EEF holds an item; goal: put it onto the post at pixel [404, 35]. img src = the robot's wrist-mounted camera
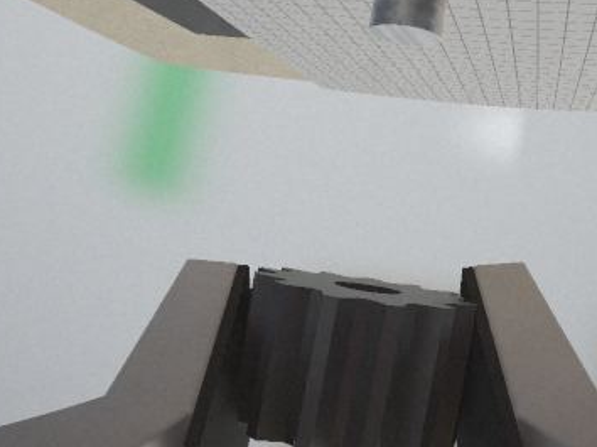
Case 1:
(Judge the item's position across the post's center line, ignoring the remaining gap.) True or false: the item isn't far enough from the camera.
False

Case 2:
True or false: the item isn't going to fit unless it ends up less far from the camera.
True

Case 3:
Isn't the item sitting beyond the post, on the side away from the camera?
Yes
